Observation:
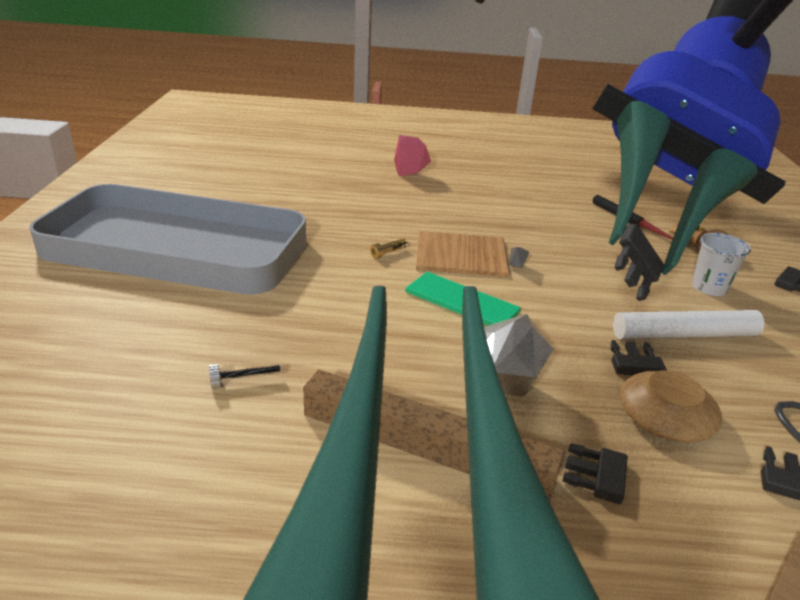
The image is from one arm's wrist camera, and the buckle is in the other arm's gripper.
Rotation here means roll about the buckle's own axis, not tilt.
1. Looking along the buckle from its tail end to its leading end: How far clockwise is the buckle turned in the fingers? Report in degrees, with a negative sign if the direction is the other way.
-30
